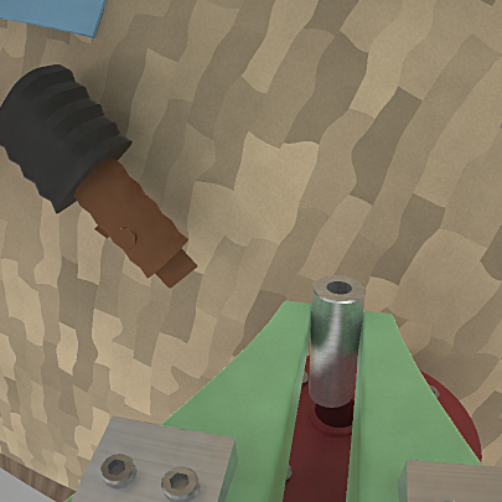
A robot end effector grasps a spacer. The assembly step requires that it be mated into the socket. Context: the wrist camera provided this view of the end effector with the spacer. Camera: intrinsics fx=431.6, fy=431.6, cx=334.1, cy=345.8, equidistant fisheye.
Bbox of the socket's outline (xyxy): [314, 394, 360, 427]
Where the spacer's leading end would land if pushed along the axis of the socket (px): (328, 409)
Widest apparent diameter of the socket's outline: 45 px
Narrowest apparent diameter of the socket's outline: 33 px
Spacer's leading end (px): (330, 391)
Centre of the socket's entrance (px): (337, 410)
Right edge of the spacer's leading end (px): (353, 393)
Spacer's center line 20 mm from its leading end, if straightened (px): (339, 328)

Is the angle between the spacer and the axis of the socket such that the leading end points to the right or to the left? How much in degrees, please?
2 degrees right

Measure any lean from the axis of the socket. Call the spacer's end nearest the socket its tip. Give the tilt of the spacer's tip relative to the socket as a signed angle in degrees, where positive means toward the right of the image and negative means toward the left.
+2°
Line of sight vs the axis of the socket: 43 degrees

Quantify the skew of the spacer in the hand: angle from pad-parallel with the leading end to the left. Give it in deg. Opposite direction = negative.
-2
